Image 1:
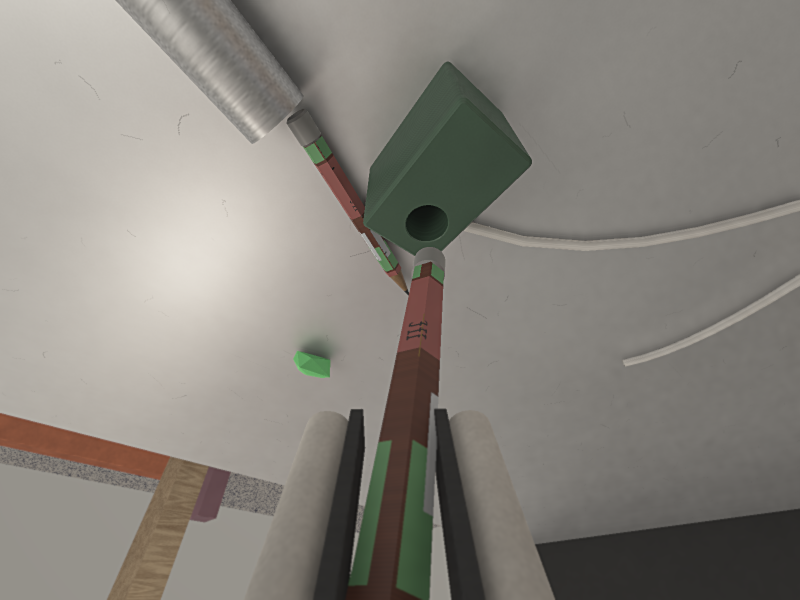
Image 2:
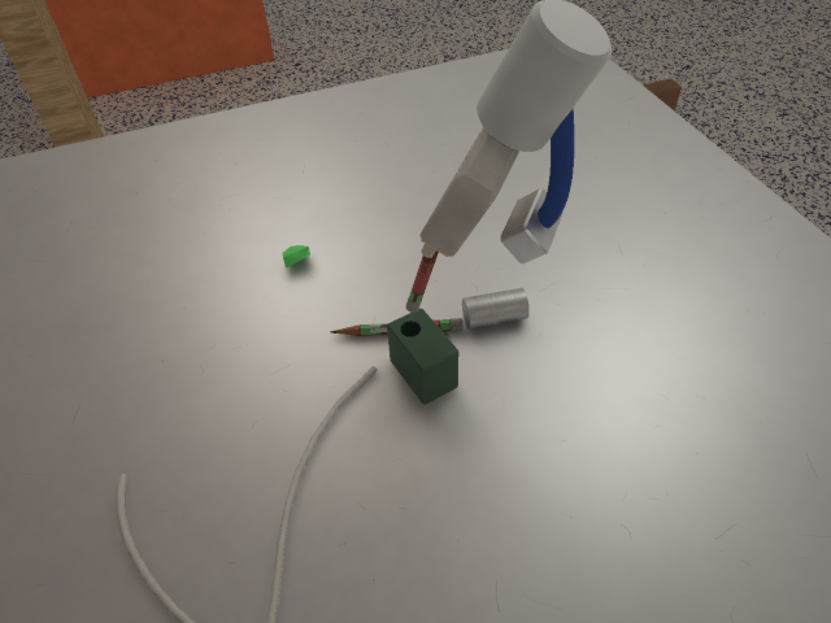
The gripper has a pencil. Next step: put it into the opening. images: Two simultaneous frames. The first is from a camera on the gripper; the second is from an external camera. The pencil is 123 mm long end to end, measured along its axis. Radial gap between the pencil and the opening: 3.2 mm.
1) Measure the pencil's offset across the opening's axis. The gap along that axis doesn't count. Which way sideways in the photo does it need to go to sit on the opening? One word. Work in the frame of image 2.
left
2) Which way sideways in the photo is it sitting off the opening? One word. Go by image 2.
right
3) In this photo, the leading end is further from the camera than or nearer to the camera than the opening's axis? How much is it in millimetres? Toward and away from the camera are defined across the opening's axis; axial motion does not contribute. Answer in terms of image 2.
0.2 mm nearer
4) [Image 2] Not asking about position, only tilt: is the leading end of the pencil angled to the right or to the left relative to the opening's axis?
Left
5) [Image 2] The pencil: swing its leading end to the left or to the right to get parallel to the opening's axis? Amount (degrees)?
16° right
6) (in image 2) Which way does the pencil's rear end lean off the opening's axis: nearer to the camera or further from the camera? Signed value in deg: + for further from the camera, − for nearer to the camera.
1
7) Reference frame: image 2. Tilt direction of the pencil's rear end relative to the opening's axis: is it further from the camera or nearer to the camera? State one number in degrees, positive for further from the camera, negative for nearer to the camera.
1
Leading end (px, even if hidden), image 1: (429, 260)
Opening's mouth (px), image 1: (427, 224)
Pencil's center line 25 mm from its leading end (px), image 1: (425, 297)
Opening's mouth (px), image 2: (410, 328)
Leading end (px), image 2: (411, 308)
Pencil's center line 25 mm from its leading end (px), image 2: (419, 286)
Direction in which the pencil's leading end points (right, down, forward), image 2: [-0.24, 0.68, 0.69]
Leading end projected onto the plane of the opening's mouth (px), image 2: (412, 328)
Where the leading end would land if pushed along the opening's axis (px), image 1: (425, 220)
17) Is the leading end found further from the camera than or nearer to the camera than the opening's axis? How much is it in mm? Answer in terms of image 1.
2.1 mm nearer
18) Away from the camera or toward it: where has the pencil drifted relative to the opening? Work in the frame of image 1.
Toward it
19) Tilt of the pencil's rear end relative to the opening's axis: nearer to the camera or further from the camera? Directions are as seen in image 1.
Nearer
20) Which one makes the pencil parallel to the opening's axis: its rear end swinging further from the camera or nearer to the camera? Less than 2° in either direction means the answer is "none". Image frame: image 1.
Further
